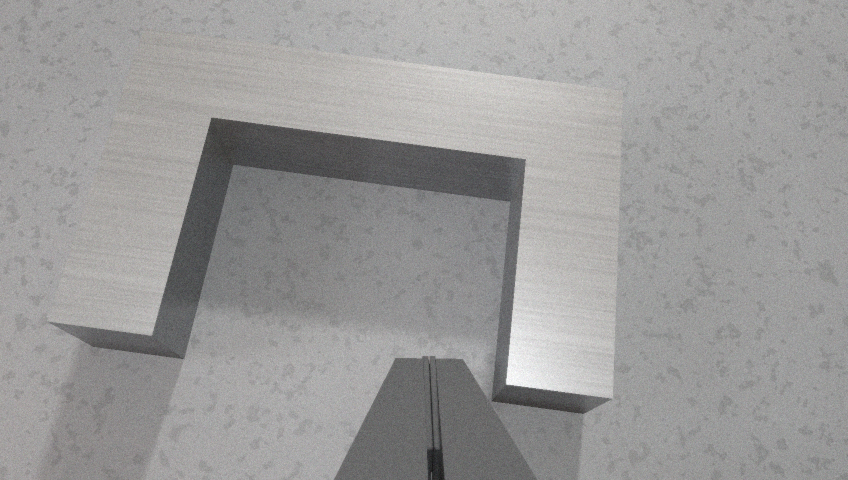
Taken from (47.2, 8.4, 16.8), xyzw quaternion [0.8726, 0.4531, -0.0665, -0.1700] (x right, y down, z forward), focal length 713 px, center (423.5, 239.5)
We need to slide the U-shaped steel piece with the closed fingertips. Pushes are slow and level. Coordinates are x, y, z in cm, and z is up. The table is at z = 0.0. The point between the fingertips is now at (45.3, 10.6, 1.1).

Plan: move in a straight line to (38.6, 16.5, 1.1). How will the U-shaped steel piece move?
It slides, and turns counterclockwise by about 25° (seen from above).
